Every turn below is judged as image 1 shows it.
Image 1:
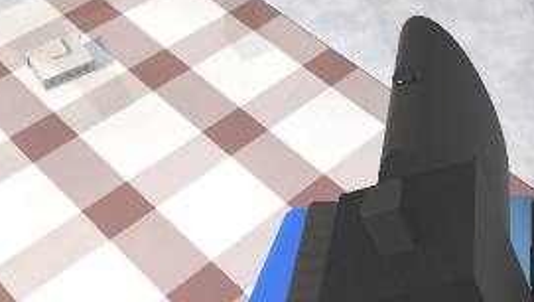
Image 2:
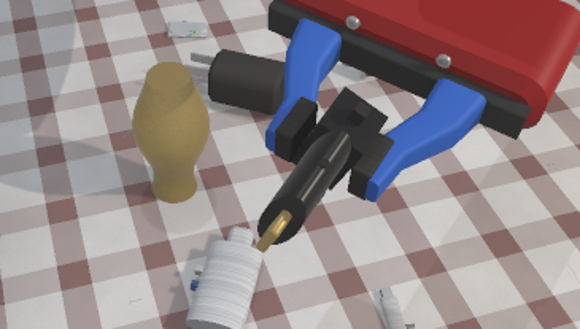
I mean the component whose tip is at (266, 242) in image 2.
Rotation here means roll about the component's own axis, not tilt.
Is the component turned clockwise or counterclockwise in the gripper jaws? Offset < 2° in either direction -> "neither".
counterclockwise
